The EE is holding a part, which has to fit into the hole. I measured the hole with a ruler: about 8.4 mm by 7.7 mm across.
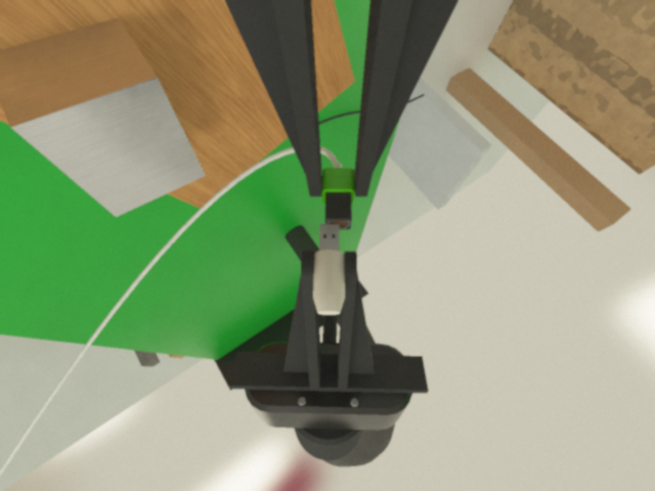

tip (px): (329, 227)
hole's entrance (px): (338, 224)
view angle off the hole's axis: 66.1 degrees
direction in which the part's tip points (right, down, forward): [0.00, -0.93, 0.37]
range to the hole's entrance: 13.1 cm
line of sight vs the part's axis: 64.5 degrees
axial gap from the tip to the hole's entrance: 1.2 mm
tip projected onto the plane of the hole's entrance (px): (329, 225)
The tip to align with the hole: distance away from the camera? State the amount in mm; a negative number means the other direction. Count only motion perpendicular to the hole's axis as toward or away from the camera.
-0.1
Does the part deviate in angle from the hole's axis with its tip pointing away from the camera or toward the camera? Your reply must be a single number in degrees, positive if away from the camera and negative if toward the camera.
+2.1
